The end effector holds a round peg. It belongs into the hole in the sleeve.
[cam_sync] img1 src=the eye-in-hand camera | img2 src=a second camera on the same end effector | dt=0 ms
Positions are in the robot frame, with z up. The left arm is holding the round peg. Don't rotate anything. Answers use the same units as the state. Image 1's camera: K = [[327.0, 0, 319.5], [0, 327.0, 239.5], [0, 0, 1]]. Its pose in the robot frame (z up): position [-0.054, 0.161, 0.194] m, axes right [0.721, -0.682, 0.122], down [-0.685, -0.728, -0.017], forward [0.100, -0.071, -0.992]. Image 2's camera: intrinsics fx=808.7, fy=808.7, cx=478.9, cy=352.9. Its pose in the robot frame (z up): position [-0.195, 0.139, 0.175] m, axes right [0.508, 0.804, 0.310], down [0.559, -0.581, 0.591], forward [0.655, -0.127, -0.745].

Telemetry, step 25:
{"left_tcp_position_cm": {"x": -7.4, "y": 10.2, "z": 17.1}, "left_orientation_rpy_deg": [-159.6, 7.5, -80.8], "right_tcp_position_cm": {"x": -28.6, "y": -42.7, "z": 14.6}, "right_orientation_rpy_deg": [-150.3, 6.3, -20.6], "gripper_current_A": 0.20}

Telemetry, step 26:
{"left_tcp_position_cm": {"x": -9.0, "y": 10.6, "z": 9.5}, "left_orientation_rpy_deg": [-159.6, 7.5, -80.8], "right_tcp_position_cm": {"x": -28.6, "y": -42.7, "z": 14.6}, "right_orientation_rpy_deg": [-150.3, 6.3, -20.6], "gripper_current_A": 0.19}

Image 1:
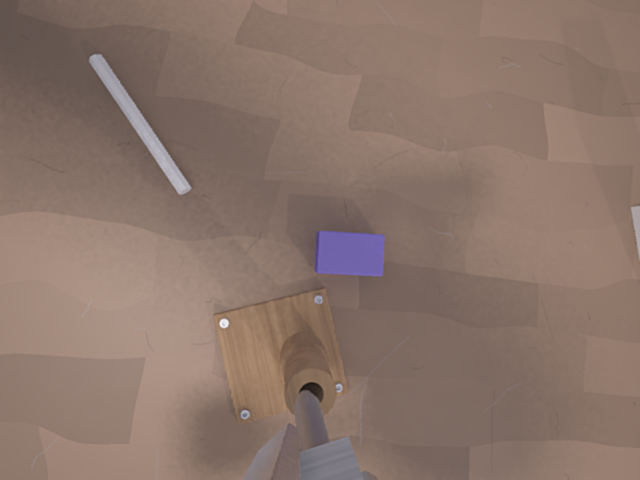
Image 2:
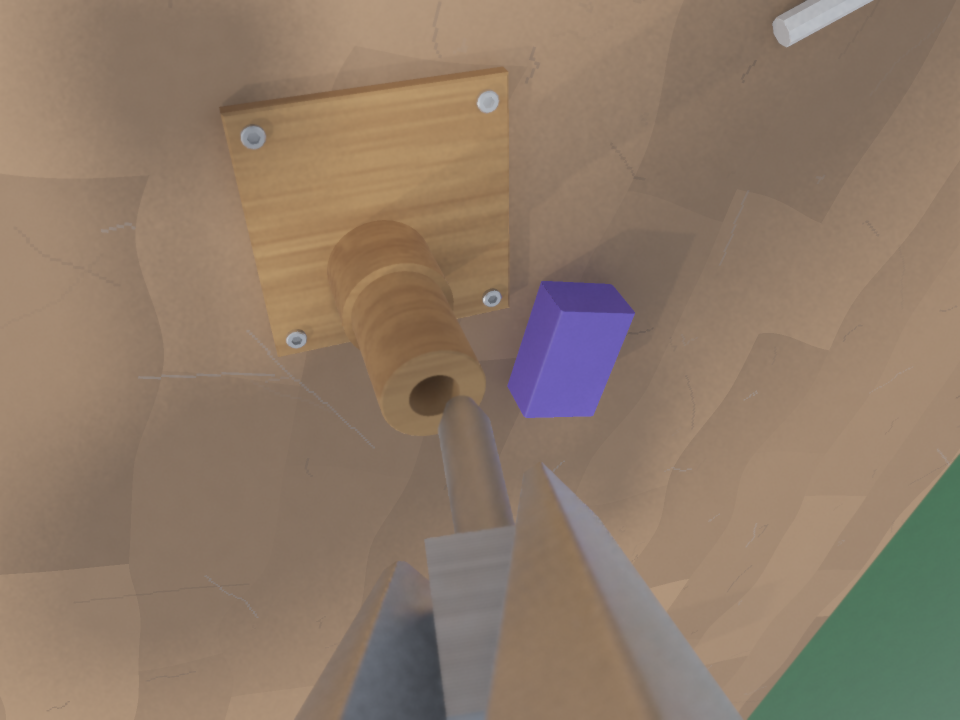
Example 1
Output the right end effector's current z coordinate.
14.6 cm

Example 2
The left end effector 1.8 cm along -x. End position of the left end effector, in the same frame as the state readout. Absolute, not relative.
{"x": -10.8, "y": 10.6, "z": 9.5}

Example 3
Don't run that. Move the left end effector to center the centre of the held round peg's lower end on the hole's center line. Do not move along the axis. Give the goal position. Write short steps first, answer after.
Now at {"x": -9.0, "y": 10.6, "z": 9.5}
Move by {"x": 0.1, "y": -0.4, "z": 0.0}
x: -9.0 + 0.1 = -8.9
y: 10.6 - 0.4 = 10.2
z: 9.5 + 0.0 = 9.5
Answer: {"x": -8.9, "y": 10.2, "z": 9.5}
